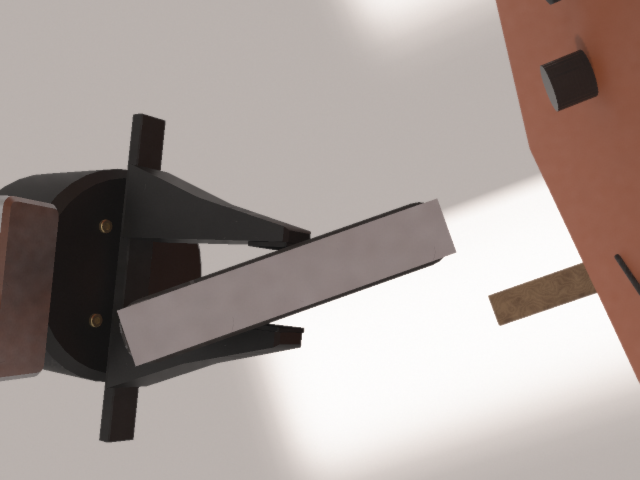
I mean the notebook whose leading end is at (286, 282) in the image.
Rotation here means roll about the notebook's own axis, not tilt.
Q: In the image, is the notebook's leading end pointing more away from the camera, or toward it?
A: Toward
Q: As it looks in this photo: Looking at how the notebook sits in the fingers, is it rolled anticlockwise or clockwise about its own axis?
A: Anticlockwise
